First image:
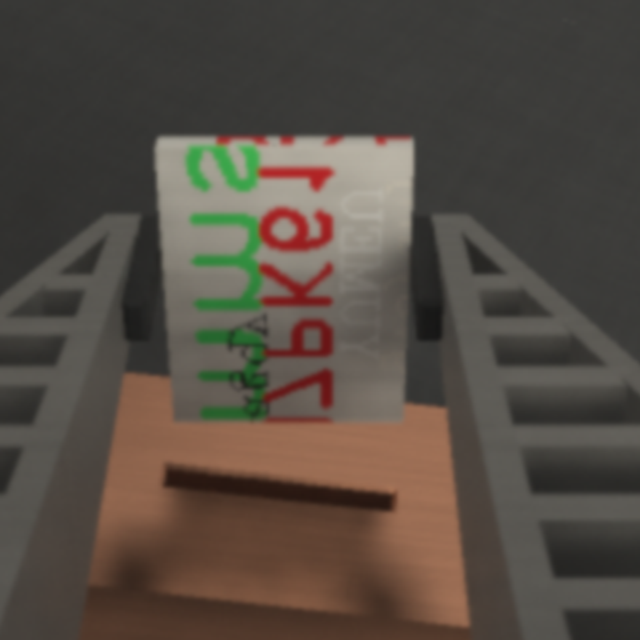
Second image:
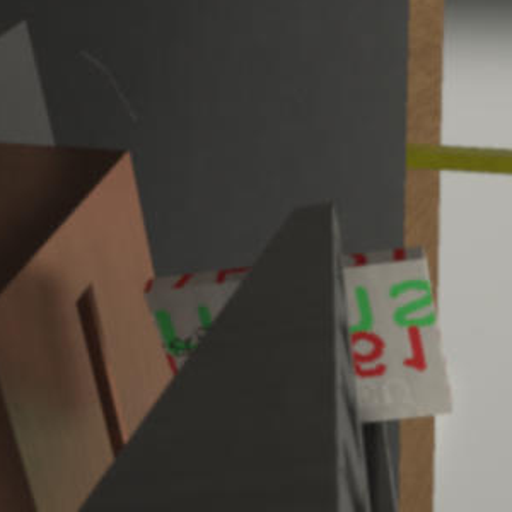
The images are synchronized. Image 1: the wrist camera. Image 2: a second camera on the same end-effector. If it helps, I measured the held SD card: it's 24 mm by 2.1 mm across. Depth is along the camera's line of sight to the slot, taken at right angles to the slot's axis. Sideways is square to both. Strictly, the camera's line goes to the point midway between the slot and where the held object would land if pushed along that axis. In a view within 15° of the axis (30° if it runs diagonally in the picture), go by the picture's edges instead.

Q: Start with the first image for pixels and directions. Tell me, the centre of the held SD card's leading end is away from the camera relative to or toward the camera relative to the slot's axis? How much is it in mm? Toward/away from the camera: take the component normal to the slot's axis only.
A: away, 3.8 mm

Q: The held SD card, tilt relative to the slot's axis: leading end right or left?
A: right

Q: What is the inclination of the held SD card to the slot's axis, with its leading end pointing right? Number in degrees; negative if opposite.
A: +5

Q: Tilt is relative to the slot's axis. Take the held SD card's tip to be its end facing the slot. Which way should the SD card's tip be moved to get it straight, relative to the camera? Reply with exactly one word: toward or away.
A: away

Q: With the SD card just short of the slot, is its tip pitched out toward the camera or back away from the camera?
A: Out toward the camera

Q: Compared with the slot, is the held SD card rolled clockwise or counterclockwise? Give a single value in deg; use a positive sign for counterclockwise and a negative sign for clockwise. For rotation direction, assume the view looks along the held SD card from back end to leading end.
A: +4

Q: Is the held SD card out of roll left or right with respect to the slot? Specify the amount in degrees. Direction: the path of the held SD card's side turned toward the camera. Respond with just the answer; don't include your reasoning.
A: right, 4°
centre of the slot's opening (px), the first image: (278, 487)
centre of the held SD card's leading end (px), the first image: (288, 418)
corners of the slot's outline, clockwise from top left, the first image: (166, 465), (393, 490), (392, 509), (162, 484)
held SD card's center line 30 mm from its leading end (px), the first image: (284, 160)
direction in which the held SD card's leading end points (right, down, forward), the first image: [0.00, 0.87, 0.50]
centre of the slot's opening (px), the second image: (104, 378)
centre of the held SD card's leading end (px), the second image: (172, 362)
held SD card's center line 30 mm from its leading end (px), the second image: (421, 334)
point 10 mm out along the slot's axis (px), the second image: (183, 389)
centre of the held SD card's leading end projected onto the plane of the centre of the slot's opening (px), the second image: (120, 356)
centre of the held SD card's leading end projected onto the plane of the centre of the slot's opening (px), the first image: (284, 460)

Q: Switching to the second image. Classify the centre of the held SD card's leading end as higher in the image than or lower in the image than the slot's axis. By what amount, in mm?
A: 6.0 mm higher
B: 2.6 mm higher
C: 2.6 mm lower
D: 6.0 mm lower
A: B

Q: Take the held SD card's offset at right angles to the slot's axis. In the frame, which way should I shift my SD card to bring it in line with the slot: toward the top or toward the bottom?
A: bottom
